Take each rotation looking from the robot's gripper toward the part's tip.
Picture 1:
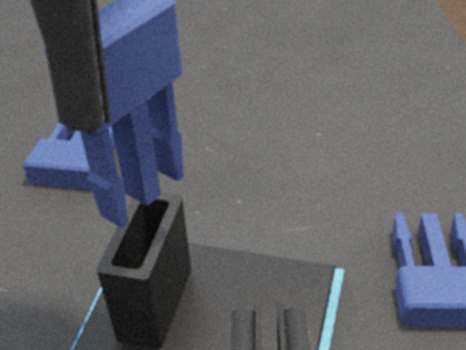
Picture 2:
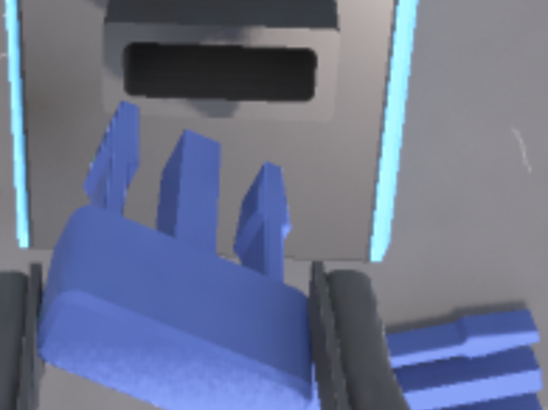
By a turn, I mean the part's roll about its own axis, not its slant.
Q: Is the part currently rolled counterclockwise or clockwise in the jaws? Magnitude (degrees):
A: Clockwise, 24 degrees

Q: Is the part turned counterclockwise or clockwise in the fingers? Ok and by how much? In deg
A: Clockwise, 24 degrees

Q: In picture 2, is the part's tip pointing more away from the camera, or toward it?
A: Away
